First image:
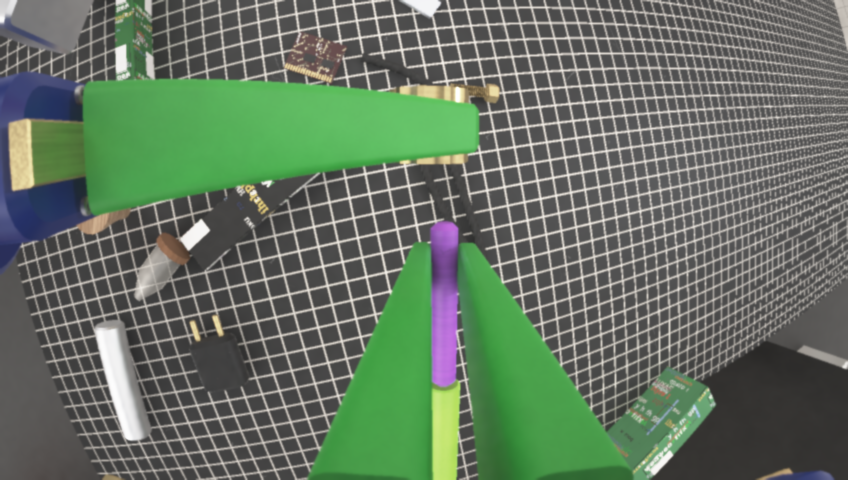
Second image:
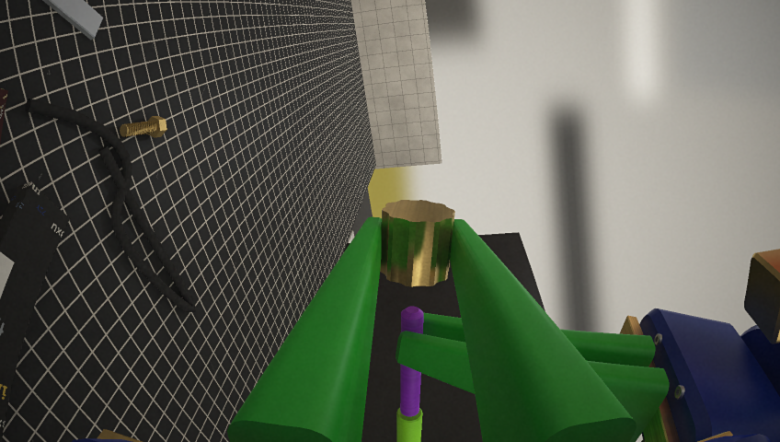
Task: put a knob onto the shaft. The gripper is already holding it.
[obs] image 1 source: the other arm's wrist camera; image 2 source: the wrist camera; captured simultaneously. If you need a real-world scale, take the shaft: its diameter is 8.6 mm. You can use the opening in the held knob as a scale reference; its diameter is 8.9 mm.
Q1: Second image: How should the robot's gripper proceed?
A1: Tilt the knob's rear end 3° to the left, pivoting on its leading end. Move the knob 5 mm further from the camera. Then guide it straight on.
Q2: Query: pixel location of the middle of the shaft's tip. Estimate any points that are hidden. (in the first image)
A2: [444, 222]
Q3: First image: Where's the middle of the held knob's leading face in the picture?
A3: [428, 161]
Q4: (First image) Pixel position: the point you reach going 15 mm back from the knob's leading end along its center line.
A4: [429, 111]
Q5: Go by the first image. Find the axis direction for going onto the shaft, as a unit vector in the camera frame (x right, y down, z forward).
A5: [0.01, 0.98, 0.21]
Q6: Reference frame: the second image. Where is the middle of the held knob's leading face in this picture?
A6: [414, 270]
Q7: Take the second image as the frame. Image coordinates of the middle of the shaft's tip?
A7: [412, 309]
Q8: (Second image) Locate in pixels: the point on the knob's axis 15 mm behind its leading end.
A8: [417, 229]
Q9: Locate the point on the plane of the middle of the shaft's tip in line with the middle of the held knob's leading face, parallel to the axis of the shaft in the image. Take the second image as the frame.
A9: [413, 317]
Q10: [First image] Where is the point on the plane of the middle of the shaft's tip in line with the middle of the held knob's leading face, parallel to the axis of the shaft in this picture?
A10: [429, 223]
